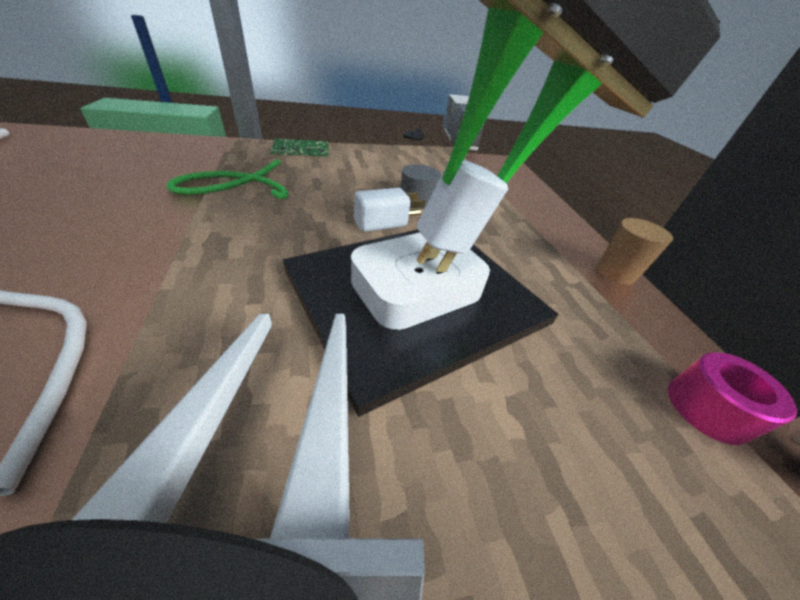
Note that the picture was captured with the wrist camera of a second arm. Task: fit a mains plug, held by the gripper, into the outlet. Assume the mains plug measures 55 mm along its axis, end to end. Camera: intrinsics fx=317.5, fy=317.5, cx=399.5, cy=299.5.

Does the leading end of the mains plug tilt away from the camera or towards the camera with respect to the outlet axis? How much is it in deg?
Towards, 9.5 degrees
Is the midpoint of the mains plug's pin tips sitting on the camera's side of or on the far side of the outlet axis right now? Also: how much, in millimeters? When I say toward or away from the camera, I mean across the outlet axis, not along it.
Far side, 0.1 mm
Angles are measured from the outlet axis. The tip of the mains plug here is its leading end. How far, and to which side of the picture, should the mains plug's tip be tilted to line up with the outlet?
16.5° to the right
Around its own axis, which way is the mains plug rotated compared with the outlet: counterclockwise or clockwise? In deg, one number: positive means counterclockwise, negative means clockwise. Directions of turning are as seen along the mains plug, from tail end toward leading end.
-8.7
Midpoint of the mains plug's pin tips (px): (428, 263)
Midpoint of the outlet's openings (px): (427, 267)
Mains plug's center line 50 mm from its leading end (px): (475, 180)
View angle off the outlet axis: 53.7 degrees
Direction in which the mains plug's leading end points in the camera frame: [-0.40, 0.74, 0.54]
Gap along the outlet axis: 2.8 mm
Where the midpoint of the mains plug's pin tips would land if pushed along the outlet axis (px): (427, 267)
